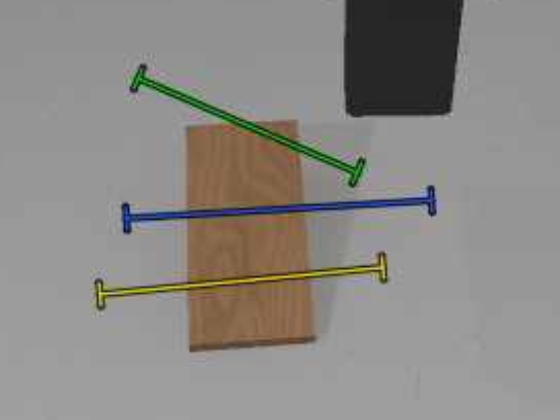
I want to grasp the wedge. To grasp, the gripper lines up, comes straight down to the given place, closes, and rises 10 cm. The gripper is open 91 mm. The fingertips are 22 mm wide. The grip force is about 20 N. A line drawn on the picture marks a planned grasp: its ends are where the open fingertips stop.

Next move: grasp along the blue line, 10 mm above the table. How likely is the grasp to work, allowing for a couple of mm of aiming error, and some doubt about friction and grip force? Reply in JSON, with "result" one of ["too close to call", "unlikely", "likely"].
{"result": "likely"}
